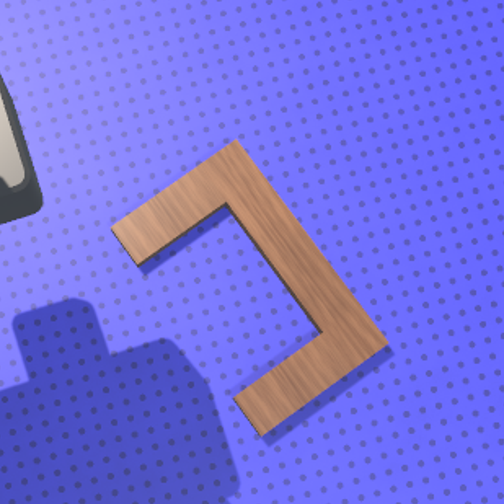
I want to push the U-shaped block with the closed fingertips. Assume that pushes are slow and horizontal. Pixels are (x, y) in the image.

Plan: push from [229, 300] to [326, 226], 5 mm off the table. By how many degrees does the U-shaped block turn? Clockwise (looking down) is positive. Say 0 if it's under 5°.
0
